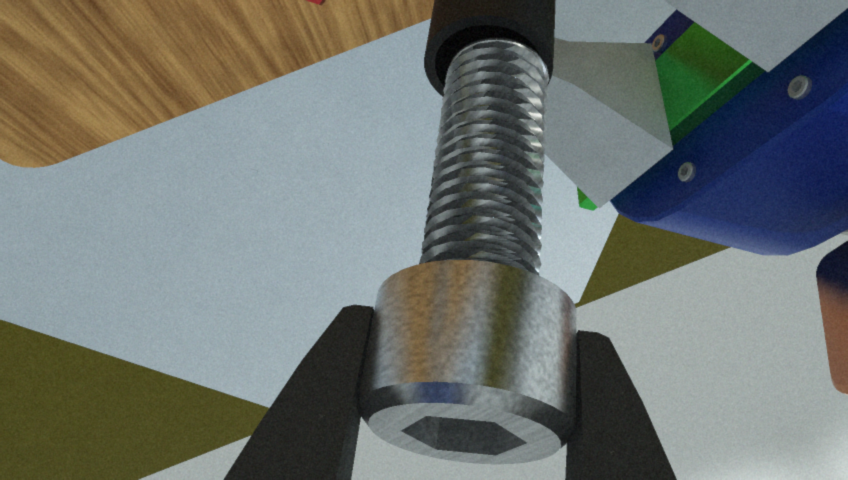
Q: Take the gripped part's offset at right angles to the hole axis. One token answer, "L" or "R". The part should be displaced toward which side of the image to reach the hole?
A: L

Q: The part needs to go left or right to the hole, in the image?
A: Left

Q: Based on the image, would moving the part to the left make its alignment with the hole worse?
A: No

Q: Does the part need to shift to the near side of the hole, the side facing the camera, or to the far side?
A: near

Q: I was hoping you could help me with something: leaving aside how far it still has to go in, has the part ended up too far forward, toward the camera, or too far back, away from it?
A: back

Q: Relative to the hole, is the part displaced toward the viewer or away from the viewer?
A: Away from the viewer
